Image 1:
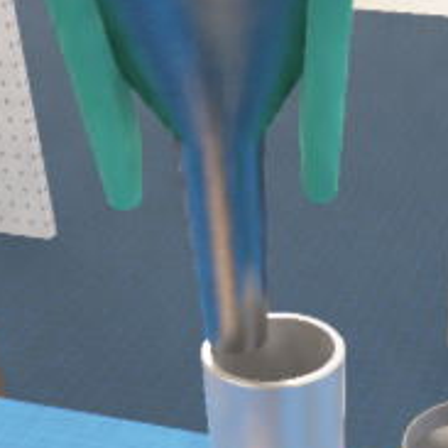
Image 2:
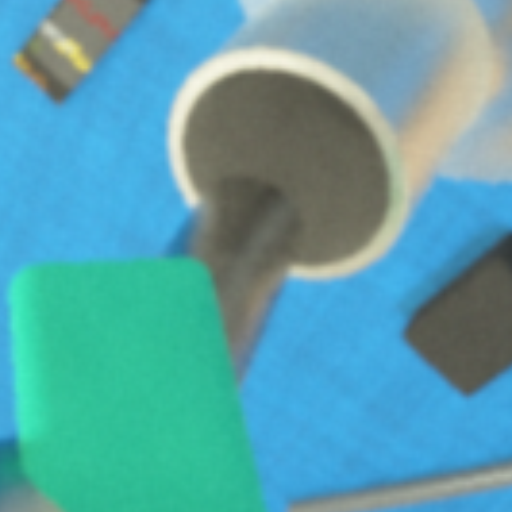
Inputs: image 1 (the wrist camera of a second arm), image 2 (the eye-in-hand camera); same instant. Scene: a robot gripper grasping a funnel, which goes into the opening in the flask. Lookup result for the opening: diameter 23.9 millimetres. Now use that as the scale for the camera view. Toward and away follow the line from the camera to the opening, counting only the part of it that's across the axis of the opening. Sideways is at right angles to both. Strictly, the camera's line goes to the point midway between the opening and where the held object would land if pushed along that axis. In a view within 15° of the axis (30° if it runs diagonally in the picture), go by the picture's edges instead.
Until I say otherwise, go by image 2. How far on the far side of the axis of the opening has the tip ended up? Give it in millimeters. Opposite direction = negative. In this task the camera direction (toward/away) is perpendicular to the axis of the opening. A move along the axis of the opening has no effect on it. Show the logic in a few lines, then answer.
Image 2: tip at (249, 223), opening at (283, 169)
Image 1: tip at (237, 334), opening at (273, 347)
Let g be the gap along the axis, d the offset away from image 2's camera, and s the offset to the right in image 2
s ≈ 0.8 mm
In image 2 it looks 6.6 mm out along the axis: 0.63 g + 0.78 d = 6.6
In image 1 it looks -6.7 mm across the axis (right is positive): -0.89 d - 0.45 s = -6.7
Solving: g = 1.7 mm, d = 7.1 mm
So: +7.1

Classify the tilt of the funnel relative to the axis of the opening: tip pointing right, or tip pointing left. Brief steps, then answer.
Tip at (249, 223)
10 mm back along its center line: (220, 277)
If it were straight, that would be at (208, 273)
The difference has a component of 11.6 px right
At about 9.88 px/mm, that's 11.6 / 9.88 = 1.2 mm
Its tail end leans asin(1.2 / 10) = 7° that way, so its tip points left
So: Left
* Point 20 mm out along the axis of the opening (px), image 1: (268, 250)
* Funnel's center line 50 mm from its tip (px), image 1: (215, 78)
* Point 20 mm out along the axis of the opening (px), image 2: (198, 273)
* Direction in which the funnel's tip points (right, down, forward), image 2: [0.38, -0.46, 0.80]
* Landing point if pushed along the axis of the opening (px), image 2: (256, 215)
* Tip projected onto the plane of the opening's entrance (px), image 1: (237, 342)

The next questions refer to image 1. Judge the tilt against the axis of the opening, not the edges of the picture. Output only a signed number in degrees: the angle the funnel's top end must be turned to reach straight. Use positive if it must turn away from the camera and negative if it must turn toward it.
7

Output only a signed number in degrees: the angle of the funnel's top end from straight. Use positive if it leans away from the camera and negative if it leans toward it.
-7
